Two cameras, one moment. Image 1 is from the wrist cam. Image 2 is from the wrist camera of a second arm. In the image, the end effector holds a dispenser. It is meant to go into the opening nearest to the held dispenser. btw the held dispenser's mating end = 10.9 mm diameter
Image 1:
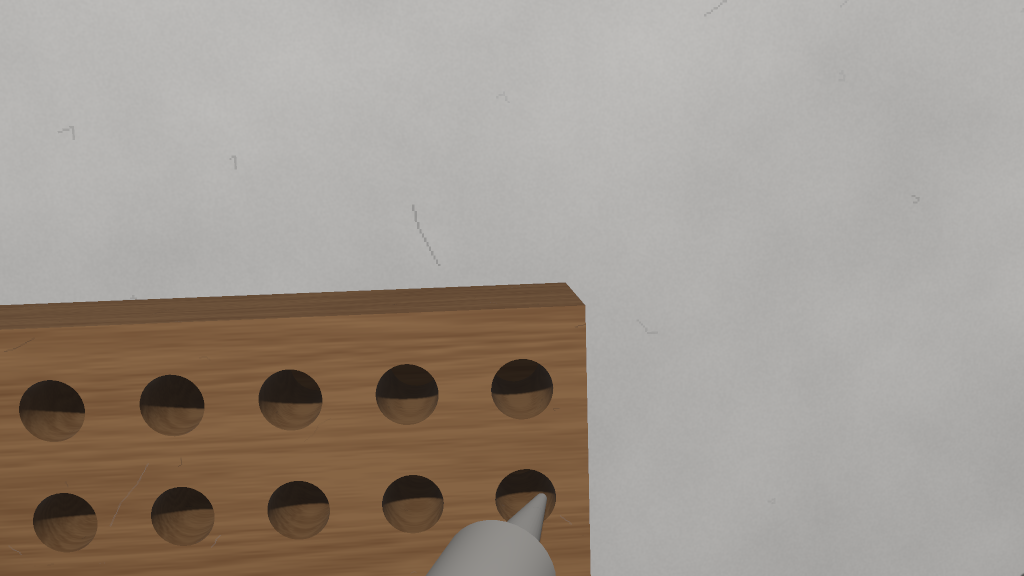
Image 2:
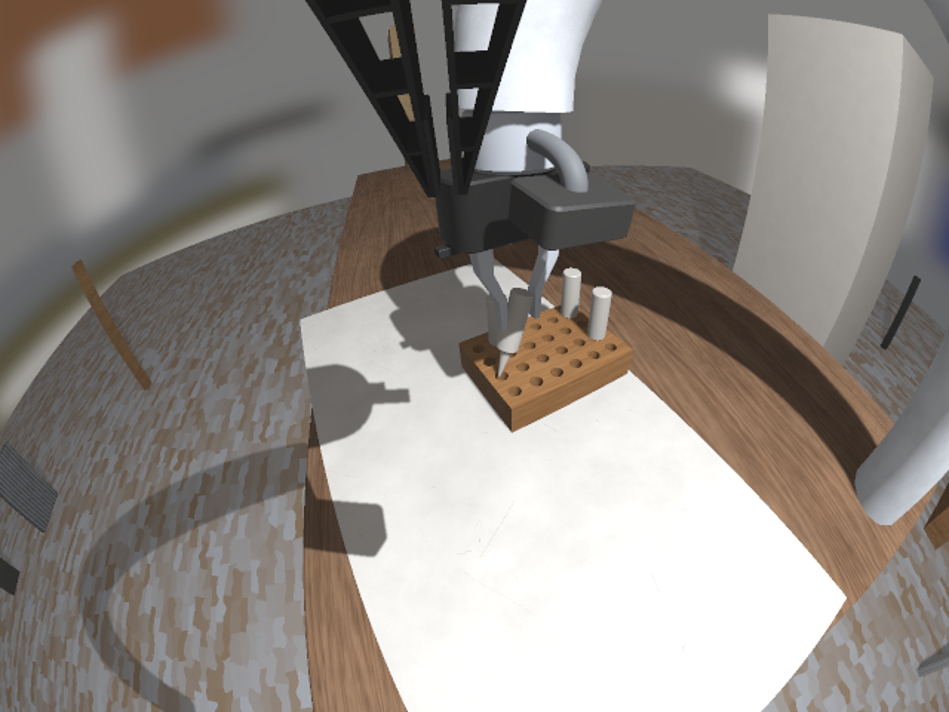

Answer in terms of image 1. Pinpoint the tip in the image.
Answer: [541, 498]

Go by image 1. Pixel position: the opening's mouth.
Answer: [525, 498]

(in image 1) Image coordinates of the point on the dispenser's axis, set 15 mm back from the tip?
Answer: [522, 533]

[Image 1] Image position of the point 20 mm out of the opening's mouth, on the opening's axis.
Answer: [533, 543]

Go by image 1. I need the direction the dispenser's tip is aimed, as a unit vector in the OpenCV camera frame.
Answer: [0.26, -0.17, 0.95]

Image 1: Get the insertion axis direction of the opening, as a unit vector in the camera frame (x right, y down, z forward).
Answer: [-0.06, -0.15, 0.99]

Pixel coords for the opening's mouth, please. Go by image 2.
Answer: [501, 375]

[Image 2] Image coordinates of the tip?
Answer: [499, 375]

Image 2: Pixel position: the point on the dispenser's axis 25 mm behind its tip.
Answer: [505, 352]

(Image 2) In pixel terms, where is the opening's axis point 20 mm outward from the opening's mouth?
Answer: [500, 359]

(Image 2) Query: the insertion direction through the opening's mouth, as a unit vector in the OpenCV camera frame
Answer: [0.08, 0.76, 0.65]

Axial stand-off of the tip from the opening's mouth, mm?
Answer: 2.2 mm

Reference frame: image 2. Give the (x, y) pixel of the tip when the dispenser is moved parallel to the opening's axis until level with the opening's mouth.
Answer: [499, 377]

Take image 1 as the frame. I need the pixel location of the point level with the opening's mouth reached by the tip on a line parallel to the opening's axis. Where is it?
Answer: [540, 494]

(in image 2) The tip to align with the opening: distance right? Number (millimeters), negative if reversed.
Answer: 2.3

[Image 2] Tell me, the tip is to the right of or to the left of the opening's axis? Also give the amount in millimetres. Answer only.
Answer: left, 2.3 mm

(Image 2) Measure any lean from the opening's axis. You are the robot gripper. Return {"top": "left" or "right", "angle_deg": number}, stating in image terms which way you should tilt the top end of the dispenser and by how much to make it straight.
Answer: {"top": "left", "angle_deg": 15.7}

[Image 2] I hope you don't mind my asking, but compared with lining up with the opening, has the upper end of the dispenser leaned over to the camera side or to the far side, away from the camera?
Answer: Far side

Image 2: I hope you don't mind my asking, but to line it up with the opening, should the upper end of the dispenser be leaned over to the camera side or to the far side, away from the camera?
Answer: Camera side

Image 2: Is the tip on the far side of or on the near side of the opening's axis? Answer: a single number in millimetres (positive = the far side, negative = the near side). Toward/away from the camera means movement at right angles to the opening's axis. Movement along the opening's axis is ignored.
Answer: -2.1

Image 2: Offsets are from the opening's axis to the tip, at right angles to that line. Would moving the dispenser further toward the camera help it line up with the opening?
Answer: No

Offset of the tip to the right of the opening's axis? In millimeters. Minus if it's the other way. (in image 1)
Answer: 3.1

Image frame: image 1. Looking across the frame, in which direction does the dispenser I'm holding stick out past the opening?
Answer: To the right.
